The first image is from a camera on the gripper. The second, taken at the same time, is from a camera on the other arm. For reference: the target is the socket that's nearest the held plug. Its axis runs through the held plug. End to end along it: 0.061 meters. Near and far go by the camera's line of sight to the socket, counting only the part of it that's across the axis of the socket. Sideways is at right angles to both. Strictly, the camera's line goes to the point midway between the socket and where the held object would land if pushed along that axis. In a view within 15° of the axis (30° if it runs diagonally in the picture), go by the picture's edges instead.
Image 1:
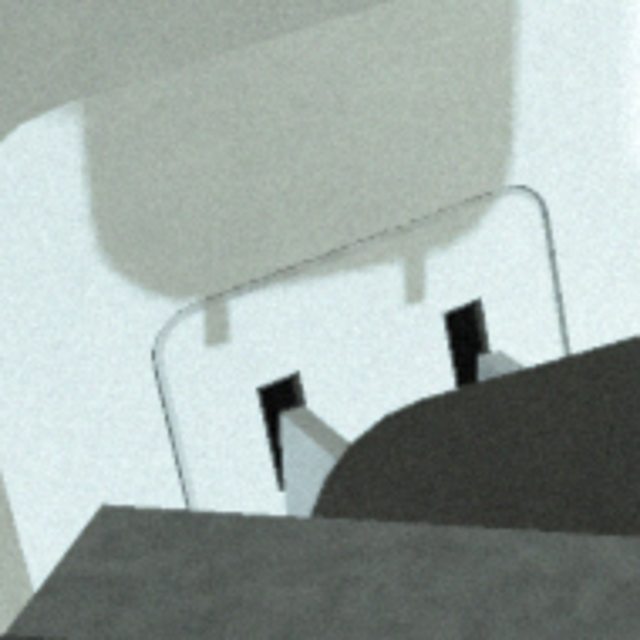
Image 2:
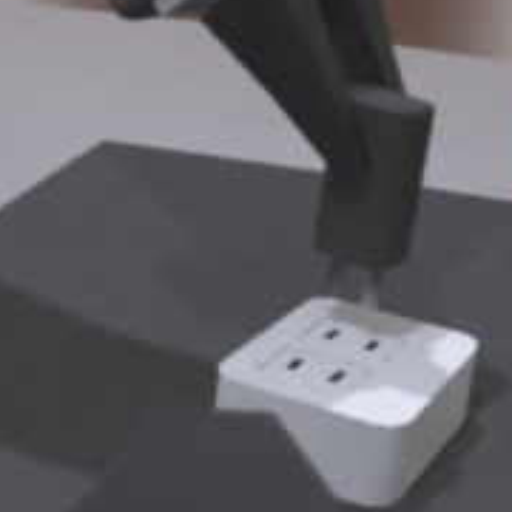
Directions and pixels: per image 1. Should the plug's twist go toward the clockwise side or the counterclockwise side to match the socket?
counterclockwise

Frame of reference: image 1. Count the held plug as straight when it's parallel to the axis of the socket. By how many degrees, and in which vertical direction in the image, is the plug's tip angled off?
3.1° down

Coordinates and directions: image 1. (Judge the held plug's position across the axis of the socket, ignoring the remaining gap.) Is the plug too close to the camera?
Yes.

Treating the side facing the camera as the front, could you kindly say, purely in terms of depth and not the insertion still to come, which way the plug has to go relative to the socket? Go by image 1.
Toward the back
